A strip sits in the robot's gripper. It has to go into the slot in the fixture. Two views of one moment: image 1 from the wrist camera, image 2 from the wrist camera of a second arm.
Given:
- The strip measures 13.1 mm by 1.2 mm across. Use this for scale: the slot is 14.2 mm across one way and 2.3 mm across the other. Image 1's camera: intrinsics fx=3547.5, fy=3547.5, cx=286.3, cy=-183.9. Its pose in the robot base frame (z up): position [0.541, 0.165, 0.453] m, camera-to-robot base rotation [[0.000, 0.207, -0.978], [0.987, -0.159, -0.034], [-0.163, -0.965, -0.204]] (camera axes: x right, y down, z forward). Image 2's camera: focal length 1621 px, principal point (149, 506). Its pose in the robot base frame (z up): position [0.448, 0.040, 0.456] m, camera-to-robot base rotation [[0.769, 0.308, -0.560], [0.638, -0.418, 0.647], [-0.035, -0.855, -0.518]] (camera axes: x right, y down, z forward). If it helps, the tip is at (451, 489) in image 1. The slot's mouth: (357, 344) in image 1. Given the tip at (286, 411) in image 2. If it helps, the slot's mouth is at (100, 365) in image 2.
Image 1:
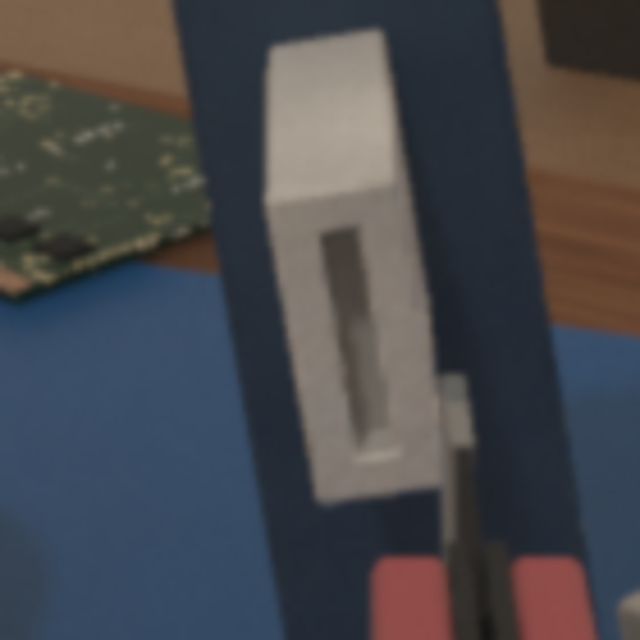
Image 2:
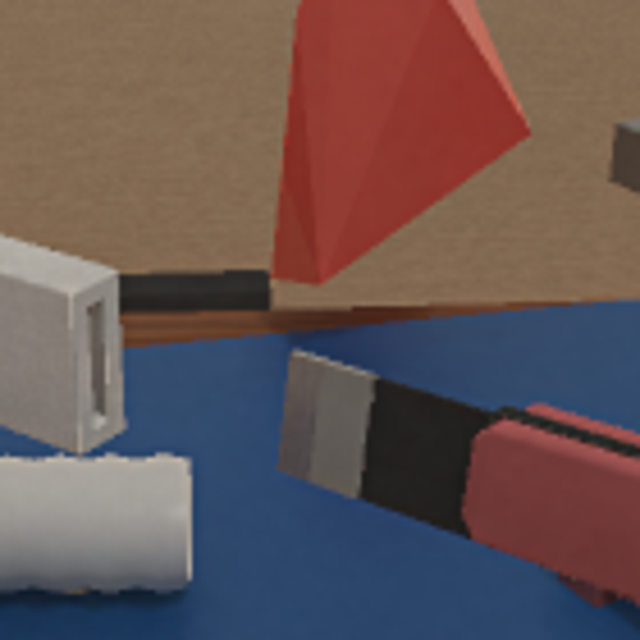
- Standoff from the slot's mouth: 22 mm
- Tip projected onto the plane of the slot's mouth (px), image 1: (435, 346)
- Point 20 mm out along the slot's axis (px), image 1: (364, 474)
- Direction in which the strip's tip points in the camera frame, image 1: [0.00, -0.21, 0.98]
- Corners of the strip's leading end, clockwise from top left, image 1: (442, 374), (463, 374), (461, 602), (440, 602)
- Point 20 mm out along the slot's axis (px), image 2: (247, 415)

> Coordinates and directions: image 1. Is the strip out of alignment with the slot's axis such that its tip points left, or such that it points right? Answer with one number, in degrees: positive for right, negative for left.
0

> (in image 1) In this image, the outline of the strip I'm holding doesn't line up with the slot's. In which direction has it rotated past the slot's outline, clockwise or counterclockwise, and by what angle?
Clockwise, 9°.

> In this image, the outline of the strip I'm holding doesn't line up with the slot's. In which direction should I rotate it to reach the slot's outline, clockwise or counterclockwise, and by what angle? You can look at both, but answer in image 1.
Counterclockwise, 9°.
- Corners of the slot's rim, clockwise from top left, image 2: (89, 308), (103, 301), (110, 418), (96, 426)

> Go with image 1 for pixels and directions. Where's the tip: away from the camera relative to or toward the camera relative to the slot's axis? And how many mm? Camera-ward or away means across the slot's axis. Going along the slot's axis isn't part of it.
Away, 1 mm
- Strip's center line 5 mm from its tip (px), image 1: (456, 526)
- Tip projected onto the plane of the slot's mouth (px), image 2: (127, 357)
